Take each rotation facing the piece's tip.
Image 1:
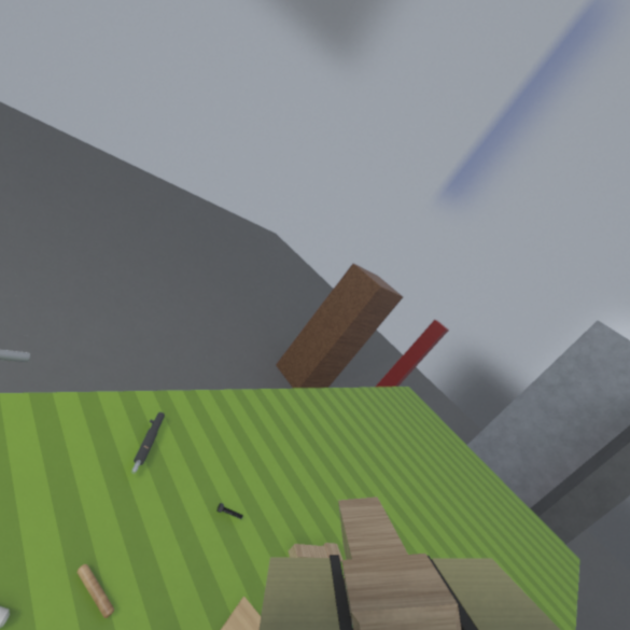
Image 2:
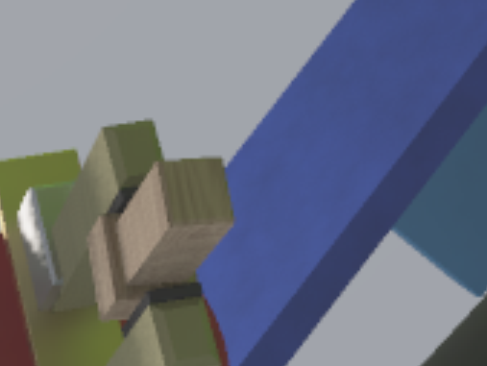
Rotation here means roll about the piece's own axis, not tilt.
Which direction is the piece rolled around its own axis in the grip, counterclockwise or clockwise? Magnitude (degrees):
clockwise, 4.9°
